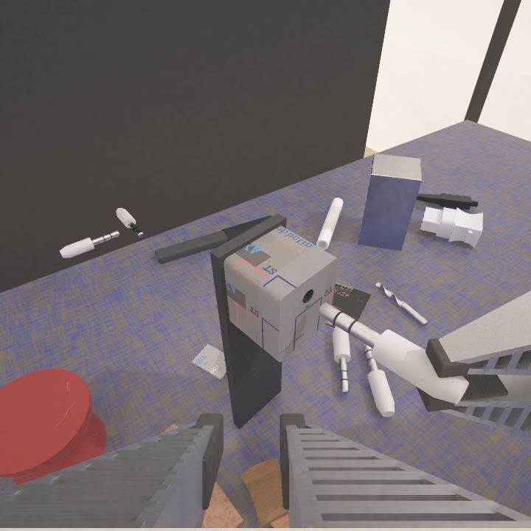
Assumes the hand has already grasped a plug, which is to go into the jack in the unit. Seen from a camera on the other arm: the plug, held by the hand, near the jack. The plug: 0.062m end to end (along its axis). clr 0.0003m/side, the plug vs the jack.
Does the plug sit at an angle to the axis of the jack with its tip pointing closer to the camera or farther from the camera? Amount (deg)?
4° farther

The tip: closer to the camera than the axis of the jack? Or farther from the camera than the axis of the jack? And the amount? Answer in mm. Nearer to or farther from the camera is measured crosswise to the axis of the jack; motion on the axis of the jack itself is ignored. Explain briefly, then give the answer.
Tip at [321, 308], jack at [308, 296]
Gap along the axis ≈ 5.6 mm
Pushed straight in, it lands at [311, 301]
Its miss has a component of 5.6 px farther from the camera
Scale that way ≈ 0.96 px/mm
Offset = 5.6 / 0.96 = 5.8 mm
Answer: 5.8 mm farther

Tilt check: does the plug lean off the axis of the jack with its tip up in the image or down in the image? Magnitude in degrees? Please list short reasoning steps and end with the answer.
Tip at [321, 308]
50 mm back along its center line: [429, 373]
If it were straight, that would be at [427, 379]
The difference has a component of 6.8 px up in the image
At about 2.76 px/mm, that's 6.8 / 2.76 = 2.5 mm
Its rear end leans asin(2.5 / 50) = 3° that way, so its tip points down in the image
Answer: 3° down
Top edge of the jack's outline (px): [312, 289]
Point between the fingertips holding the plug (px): [427, 376]
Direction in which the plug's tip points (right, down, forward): [-0.70, -0.41, 0.59]
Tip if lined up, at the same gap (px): [318, 303]
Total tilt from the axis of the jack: 5°
